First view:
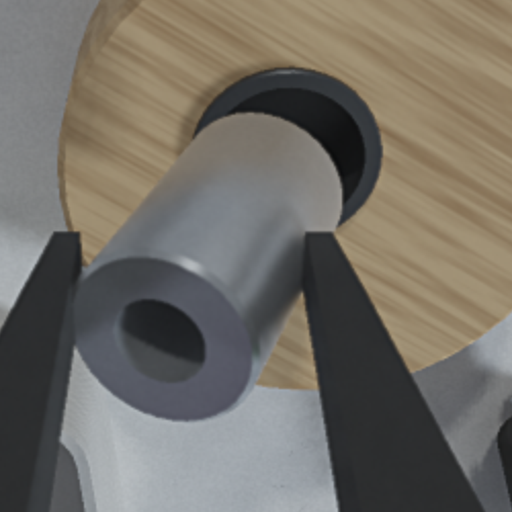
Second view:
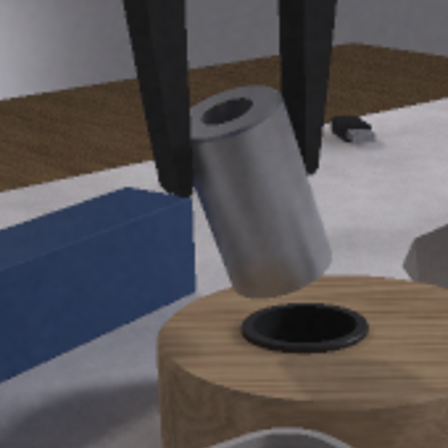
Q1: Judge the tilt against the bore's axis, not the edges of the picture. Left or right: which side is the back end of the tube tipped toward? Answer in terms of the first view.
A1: Left
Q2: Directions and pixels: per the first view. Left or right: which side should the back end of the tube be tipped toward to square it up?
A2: Right
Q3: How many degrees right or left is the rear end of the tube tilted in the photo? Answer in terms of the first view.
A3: 20° left.
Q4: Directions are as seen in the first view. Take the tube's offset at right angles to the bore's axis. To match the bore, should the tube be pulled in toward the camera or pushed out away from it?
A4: Pushed out
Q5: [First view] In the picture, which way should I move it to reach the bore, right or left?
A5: right
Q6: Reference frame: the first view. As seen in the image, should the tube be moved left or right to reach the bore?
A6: Right
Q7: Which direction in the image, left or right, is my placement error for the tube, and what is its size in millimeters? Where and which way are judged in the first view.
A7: Left, 5.1 mm
